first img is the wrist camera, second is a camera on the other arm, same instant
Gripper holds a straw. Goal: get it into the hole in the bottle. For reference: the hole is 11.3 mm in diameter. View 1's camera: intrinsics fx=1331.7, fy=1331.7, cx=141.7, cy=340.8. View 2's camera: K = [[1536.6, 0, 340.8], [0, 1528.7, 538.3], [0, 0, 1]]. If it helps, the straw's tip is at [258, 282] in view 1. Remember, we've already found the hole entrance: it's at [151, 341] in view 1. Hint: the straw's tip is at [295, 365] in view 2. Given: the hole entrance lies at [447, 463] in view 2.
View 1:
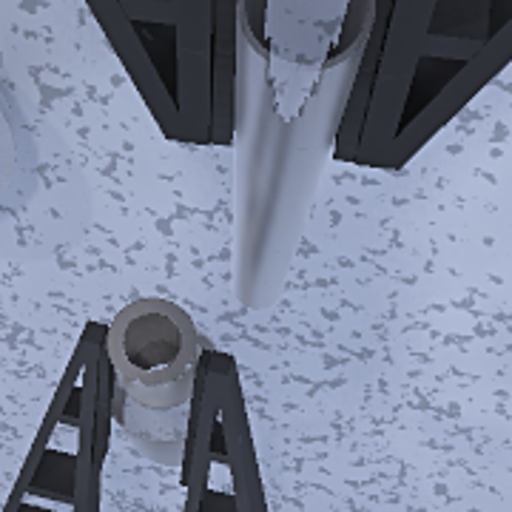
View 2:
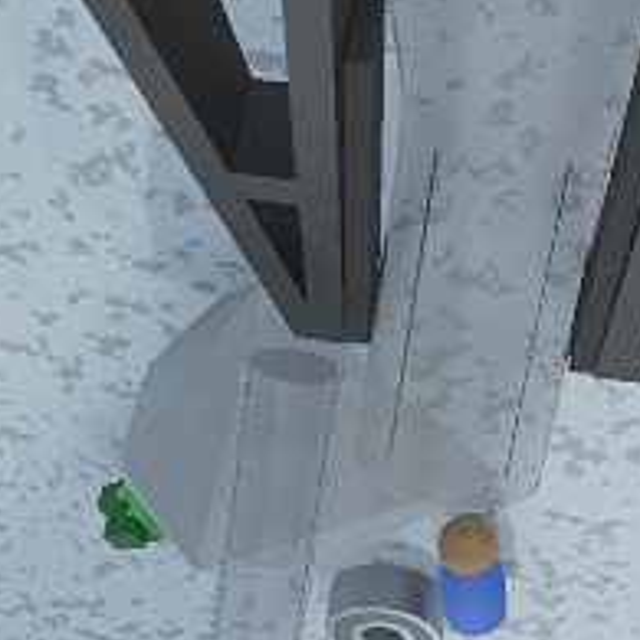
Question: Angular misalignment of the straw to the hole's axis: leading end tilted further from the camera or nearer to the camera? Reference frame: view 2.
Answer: Further
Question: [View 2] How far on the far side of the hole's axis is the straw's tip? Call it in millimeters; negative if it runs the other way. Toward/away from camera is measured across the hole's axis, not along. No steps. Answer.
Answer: 17
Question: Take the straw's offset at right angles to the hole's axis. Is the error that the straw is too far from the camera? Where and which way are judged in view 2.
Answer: Yes
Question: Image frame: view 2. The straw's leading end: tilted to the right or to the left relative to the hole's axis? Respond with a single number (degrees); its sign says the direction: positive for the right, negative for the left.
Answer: 1
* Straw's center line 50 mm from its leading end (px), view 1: [265, 240]
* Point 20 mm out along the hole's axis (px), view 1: [145, 322]
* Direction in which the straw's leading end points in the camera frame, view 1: [0.06, 0.09, 0.99]
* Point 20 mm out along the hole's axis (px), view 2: [417, 633]
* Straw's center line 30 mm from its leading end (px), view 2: [259, 611]
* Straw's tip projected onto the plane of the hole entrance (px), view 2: [295, 360]
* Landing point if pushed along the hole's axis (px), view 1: [258, 283]
